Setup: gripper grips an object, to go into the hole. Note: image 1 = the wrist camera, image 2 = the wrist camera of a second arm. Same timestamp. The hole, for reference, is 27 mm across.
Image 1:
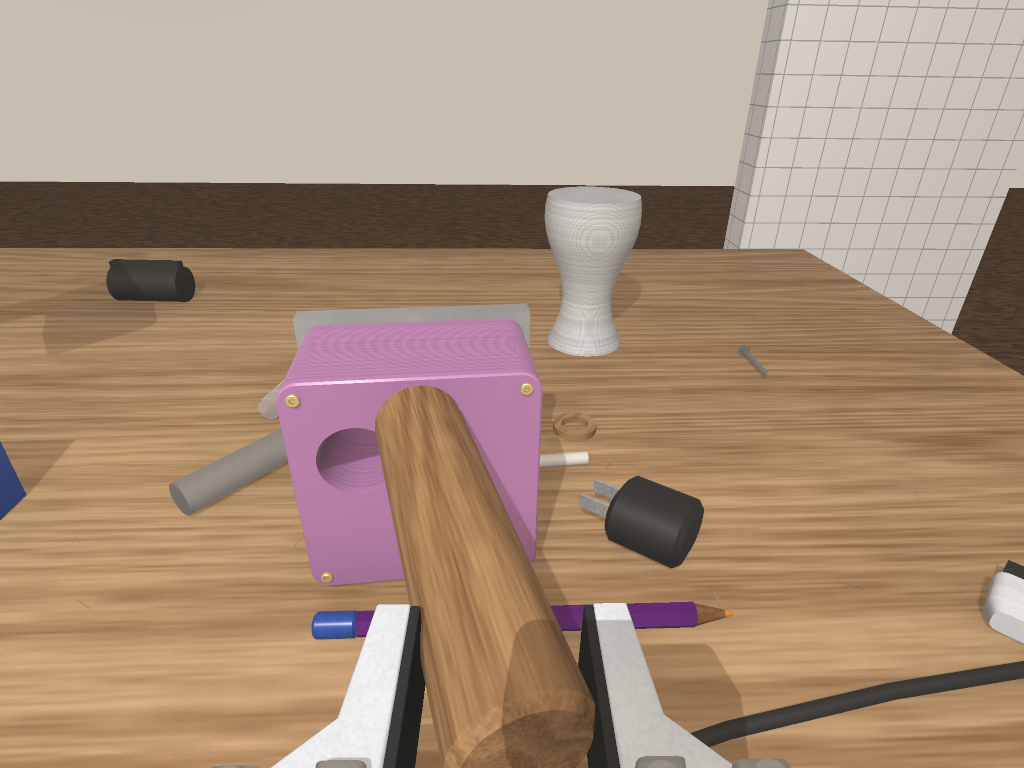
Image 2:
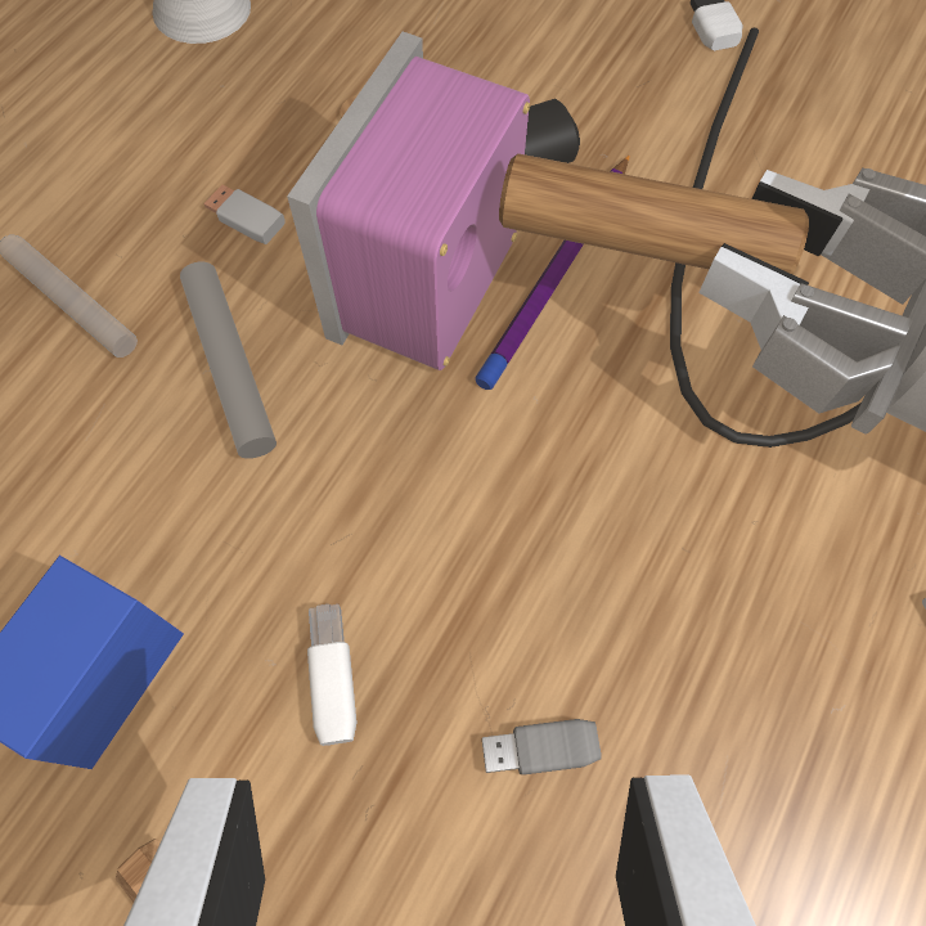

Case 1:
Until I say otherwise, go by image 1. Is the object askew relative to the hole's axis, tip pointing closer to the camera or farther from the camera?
Farther
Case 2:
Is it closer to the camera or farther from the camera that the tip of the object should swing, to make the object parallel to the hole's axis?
Closer
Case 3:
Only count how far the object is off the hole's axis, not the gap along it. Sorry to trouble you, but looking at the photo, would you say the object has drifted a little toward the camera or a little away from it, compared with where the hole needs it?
toward
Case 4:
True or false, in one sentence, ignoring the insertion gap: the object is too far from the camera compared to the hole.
False, it is not too far from the camera.
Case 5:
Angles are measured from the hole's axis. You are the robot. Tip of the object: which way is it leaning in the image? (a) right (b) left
b
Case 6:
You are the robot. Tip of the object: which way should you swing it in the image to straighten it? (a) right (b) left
a
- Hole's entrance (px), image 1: (357, 461)
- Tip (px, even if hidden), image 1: (417, 420)
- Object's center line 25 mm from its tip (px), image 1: (432, 465)
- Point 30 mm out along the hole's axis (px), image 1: (346, 522)
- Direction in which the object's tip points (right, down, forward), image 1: [-0.31, -0.45, 0.84]
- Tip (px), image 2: (505, 189)
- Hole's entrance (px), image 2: (462, 258)
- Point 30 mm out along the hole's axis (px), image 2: (533, 285)
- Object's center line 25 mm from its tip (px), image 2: (571, 203)
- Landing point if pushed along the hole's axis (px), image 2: (486, 182)
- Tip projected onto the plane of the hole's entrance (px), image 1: (418, 407)
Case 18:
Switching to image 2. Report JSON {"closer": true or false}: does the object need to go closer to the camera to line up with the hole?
{"closer": false}
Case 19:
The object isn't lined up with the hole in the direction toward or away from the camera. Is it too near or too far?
Too near
